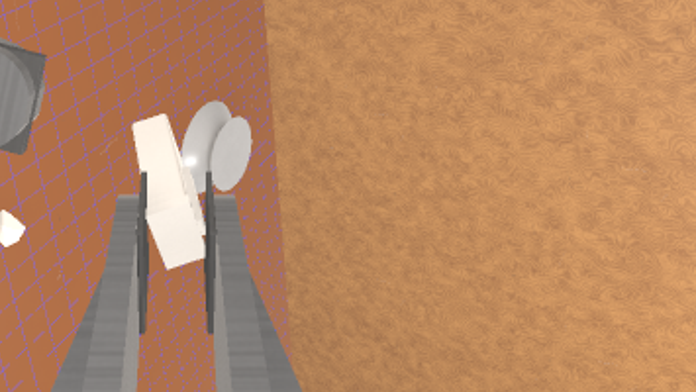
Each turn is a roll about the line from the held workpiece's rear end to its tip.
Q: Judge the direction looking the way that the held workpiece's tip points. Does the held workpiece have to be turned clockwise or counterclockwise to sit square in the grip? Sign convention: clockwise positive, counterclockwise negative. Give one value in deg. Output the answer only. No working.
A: 15

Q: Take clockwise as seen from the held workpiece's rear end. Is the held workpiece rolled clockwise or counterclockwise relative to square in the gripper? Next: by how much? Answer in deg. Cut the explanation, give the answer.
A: counterclockwise, 15 degrees

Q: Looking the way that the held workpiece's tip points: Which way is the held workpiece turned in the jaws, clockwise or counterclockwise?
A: counterclockwise

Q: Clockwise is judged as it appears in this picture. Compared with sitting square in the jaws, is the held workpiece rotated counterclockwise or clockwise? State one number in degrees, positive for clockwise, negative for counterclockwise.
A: -15
